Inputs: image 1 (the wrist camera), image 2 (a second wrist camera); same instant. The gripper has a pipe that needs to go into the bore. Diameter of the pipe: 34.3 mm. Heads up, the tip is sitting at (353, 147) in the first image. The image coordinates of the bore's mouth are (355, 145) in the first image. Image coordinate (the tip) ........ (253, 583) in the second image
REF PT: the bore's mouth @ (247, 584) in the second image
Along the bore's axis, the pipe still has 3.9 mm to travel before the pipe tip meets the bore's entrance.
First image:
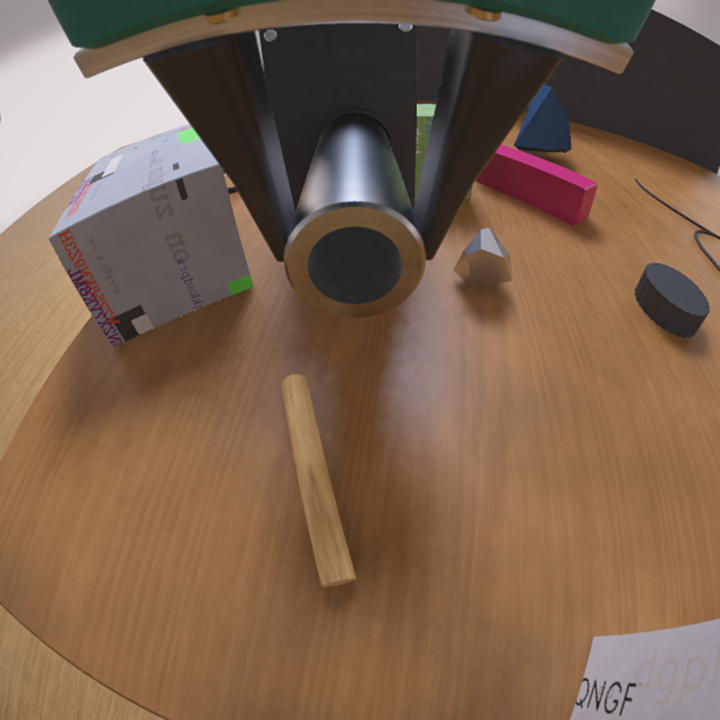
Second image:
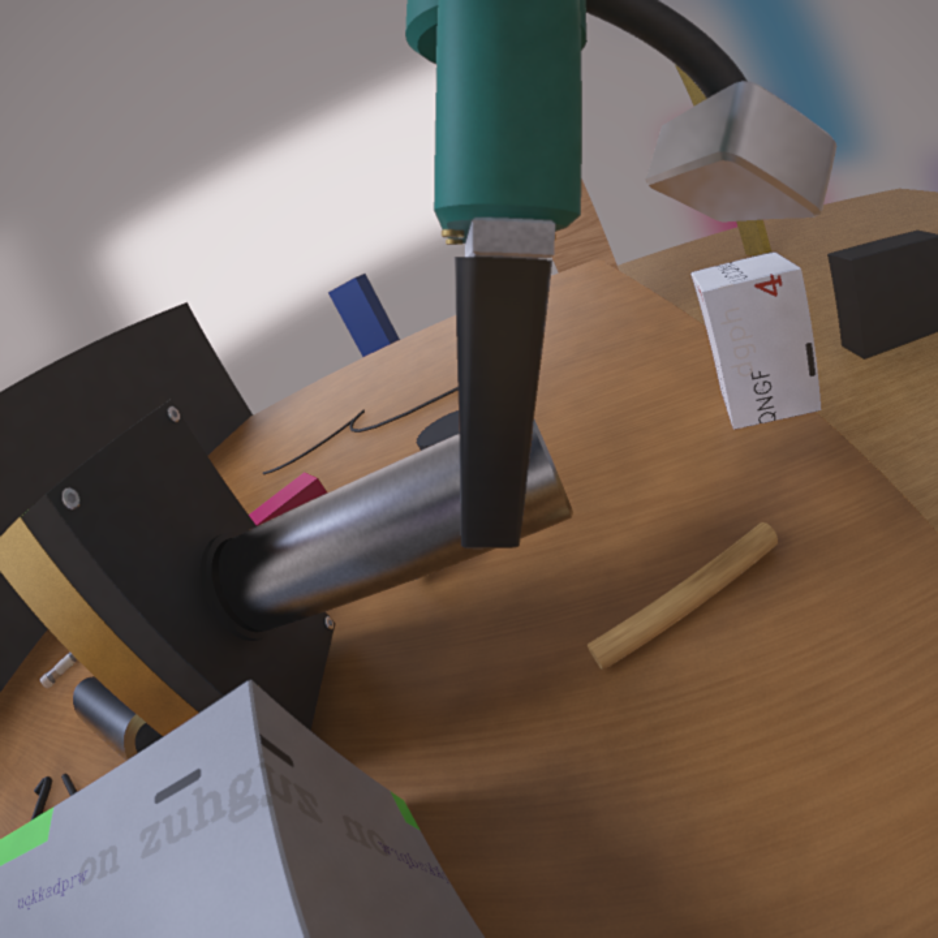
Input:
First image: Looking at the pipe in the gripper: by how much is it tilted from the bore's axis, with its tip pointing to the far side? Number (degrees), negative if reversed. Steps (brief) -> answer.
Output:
Tip at (353, 147)
50 mm back along its center line: (354, 182)
If it were straight, that would be at (354, 182)
The difference has a component of 0.0 px to the near side
At about 2.45 px/mm, that's 0.0 / 2.45 = 0.0 mm
Its rear end leans asin(0.0 / 50) = 0° that way
Answer: 0
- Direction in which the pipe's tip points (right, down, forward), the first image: [-0.02, -0.75, 0.66]
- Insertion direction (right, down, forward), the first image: [-0.02, -0.75, 0.66]
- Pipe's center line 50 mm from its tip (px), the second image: (374, 534)
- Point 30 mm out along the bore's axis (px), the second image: (312, 558)
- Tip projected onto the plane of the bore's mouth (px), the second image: (246, 586)
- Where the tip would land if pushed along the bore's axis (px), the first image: (353, 145)
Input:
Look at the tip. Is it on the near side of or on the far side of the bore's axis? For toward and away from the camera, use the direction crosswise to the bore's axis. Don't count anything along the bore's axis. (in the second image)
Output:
Near side
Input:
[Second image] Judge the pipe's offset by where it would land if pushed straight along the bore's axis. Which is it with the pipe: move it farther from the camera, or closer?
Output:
Move it farther from the camera, 0.9 mm.
